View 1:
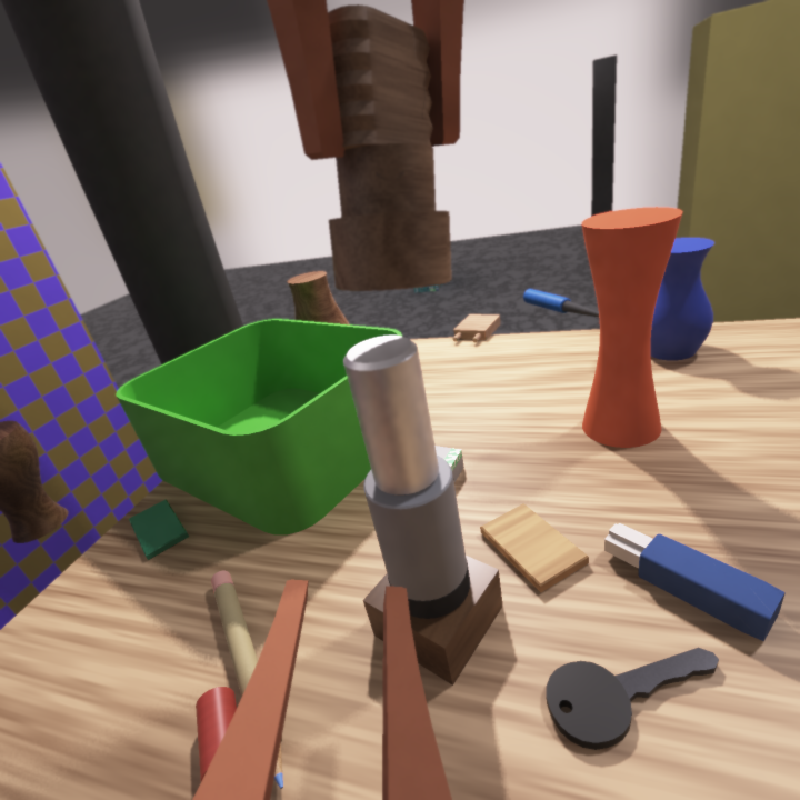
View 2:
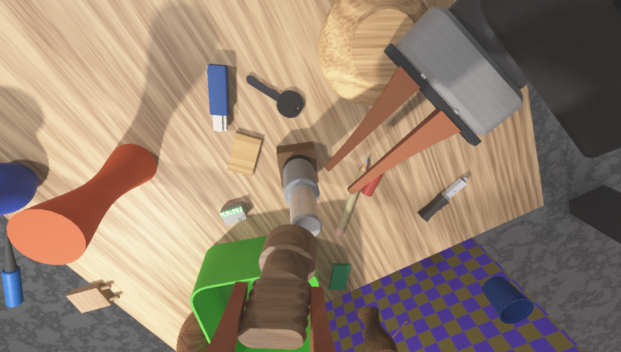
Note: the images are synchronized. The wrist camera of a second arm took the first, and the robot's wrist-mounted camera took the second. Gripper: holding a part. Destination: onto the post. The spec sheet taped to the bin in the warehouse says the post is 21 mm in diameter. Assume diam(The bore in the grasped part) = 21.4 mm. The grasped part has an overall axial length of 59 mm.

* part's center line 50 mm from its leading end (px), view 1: (379, 71)
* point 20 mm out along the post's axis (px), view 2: (309, 248)
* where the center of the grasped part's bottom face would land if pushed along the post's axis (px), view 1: (403, 334)
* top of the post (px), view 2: (306, 228)
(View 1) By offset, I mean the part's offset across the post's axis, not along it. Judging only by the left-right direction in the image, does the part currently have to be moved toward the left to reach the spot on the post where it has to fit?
Yes
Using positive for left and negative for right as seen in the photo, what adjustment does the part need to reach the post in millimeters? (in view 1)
+7.4 mm
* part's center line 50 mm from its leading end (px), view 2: (274, 320)
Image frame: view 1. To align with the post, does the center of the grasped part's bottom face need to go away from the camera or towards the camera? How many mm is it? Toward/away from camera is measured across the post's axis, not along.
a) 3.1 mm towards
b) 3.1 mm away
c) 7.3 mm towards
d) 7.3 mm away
c
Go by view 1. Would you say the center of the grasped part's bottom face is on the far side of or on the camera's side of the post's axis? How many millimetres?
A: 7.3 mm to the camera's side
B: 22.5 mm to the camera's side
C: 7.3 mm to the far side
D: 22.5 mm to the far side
C
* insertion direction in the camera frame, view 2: [-0.10, -0.43, 0.90]
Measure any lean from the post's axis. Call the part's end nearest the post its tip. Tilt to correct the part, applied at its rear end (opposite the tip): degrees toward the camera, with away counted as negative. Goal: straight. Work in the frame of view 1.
9°
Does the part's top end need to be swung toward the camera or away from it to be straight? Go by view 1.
The top end needs to be swung toward the camera.
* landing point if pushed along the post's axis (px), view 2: (291, 230)
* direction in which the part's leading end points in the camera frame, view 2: [0.10, -0.47, 0.88]
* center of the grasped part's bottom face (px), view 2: (292, 244)
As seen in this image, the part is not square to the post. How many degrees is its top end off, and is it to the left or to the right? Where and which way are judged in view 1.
7 degrees, to the right
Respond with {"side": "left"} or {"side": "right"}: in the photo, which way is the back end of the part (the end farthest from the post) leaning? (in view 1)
{"side": "right"}
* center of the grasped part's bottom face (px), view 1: (393, 283)
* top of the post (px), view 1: (379, 348)
